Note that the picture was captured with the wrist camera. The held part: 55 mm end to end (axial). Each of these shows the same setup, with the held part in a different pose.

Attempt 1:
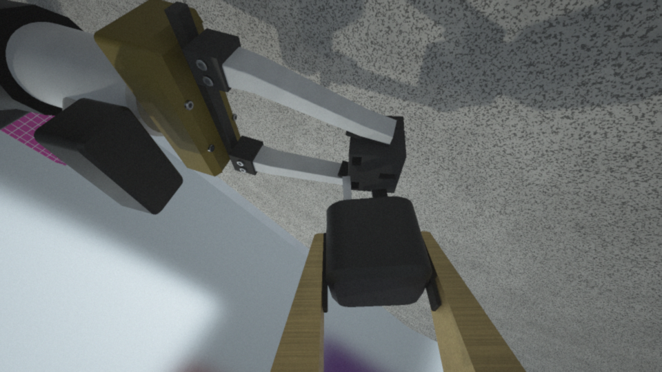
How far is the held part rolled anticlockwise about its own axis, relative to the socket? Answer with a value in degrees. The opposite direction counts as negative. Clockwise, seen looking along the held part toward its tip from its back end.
5
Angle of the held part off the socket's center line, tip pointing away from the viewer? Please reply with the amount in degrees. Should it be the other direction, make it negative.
9
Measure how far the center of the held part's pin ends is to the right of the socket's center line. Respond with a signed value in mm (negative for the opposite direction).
-4

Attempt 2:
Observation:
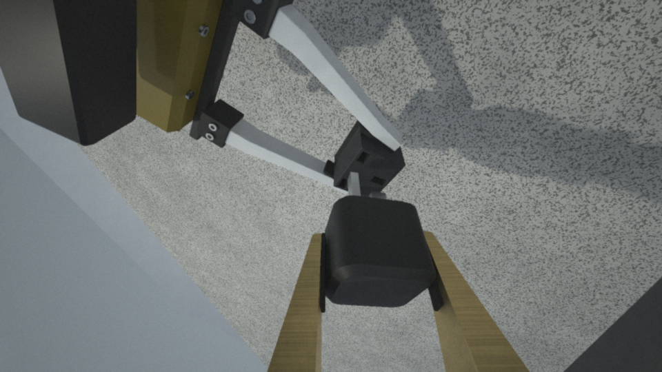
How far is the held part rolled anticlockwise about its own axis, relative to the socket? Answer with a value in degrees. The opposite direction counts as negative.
15
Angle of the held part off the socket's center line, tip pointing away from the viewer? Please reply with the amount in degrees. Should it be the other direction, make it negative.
-1
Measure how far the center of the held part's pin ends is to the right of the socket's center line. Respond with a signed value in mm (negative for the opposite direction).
-3

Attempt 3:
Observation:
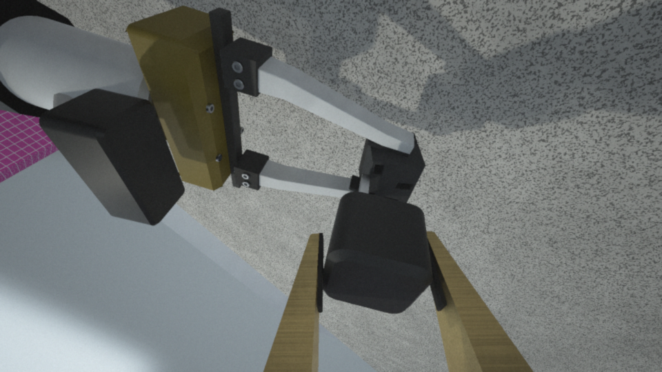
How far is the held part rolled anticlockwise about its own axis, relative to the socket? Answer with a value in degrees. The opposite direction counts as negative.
-3
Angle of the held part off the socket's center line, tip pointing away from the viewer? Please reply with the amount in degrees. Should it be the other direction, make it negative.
9
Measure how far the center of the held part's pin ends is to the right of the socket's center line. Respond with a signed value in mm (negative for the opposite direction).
-9

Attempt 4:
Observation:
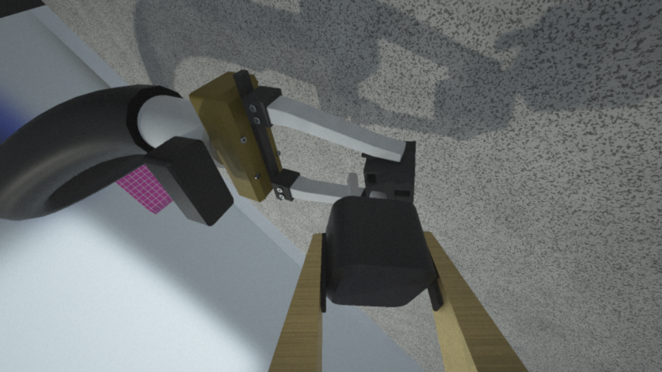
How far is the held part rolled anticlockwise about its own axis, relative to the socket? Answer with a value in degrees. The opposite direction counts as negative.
-21
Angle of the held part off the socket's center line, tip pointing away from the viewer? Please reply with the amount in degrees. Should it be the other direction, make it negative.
-2
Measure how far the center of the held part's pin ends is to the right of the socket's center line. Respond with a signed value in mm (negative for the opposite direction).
-14

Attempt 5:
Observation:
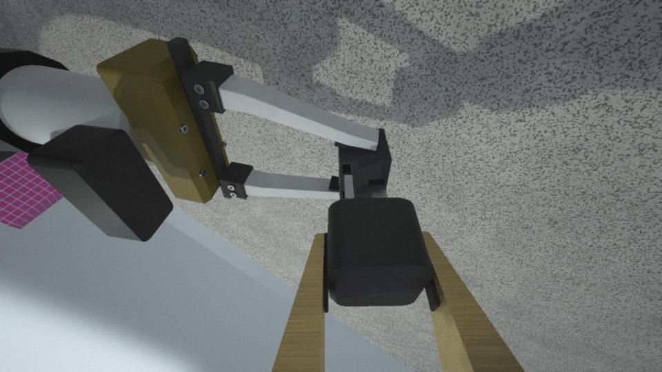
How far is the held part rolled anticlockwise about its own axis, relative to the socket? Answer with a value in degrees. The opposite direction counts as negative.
0
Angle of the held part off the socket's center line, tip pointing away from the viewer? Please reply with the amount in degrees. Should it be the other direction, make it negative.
0
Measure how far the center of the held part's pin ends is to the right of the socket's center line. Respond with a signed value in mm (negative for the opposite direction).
0

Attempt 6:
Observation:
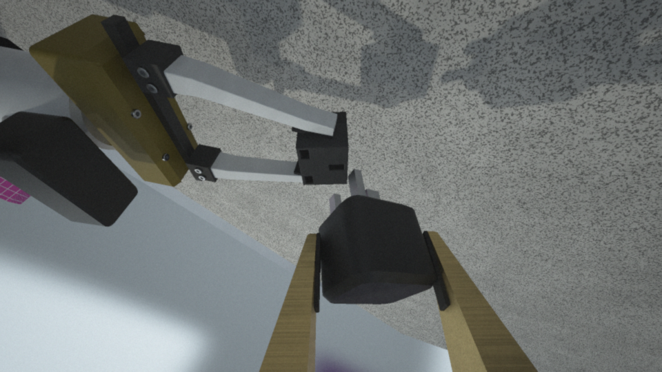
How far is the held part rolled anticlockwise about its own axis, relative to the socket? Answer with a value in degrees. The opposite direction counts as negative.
-28
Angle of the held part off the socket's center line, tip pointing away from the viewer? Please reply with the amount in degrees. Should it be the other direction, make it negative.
0
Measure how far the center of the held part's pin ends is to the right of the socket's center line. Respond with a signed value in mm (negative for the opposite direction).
19

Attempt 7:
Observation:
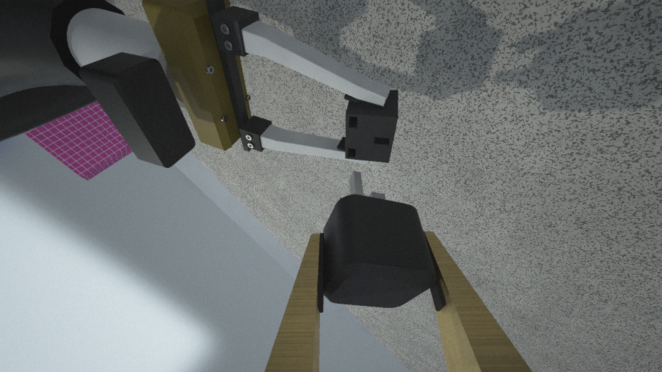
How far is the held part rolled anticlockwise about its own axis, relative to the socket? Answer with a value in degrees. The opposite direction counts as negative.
-18
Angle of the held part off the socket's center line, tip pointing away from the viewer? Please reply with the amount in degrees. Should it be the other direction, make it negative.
1

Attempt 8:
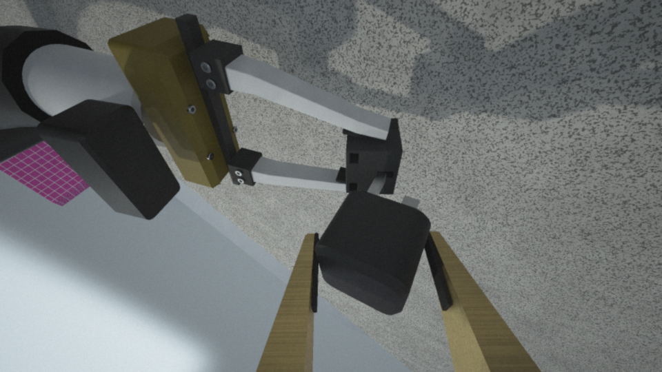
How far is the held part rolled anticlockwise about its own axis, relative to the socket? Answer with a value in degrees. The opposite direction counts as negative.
3
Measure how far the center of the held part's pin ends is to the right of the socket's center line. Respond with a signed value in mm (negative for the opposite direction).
13
